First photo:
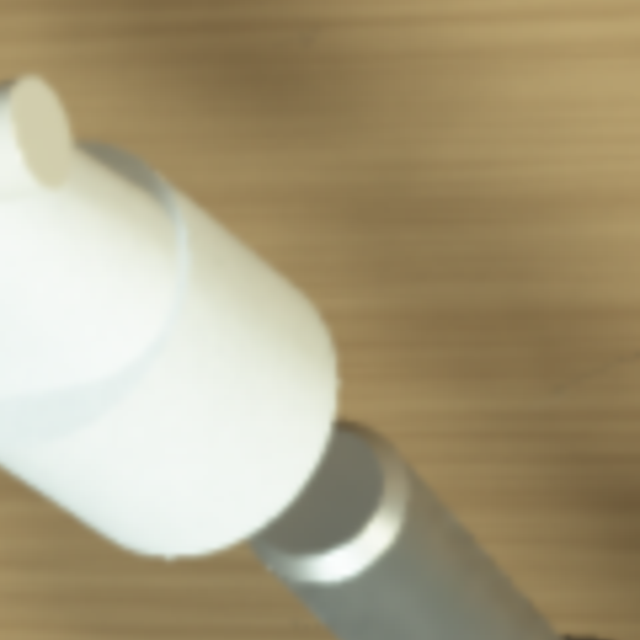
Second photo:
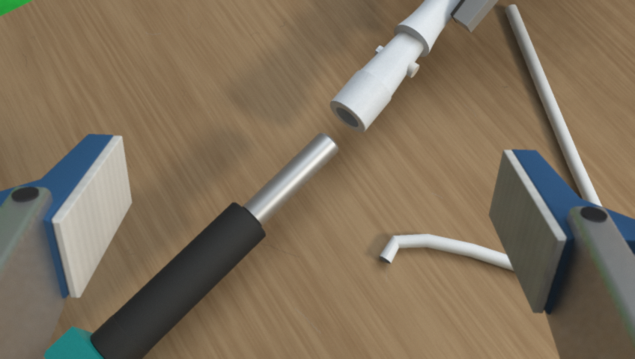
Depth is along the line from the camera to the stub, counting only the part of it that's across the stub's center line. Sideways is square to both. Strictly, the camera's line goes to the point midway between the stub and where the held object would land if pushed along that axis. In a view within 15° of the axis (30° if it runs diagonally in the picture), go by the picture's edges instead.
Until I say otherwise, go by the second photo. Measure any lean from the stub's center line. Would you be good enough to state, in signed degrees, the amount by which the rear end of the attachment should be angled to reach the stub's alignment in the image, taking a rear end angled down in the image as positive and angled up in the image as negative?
+6°
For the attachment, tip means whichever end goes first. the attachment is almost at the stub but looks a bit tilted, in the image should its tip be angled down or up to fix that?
its tip should be angled up.
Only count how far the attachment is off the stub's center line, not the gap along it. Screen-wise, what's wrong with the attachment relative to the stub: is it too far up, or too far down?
It's too far up on the screen.
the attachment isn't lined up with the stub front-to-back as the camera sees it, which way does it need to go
forward, toward the camera
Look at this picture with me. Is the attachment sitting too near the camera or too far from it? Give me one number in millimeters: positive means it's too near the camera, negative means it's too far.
-1 mm
